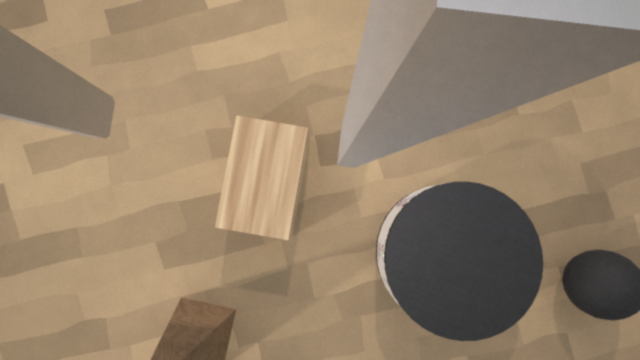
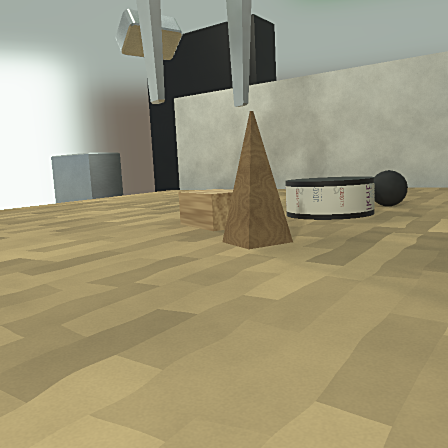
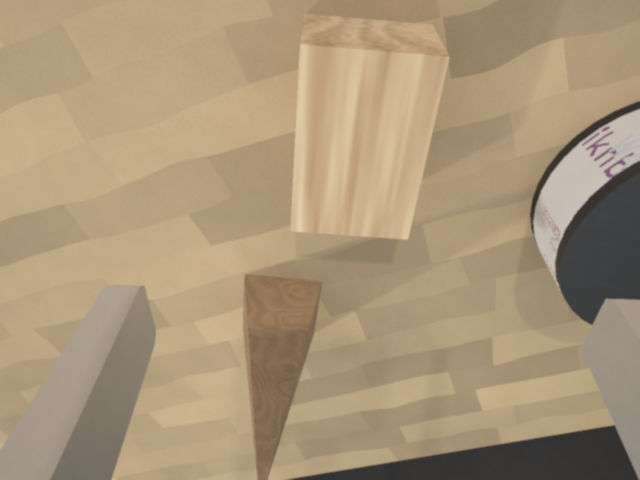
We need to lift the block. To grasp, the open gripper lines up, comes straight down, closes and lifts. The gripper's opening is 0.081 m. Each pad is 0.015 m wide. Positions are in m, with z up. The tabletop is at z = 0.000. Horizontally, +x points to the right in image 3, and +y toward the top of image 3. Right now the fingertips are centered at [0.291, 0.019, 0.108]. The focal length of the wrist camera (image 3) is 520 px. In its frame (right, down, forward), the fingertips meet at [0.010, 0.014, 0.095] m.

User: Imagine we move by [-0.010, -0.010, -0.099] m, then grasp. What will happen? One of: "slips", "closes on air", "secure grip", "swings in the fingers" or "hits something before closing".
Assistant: secure grip
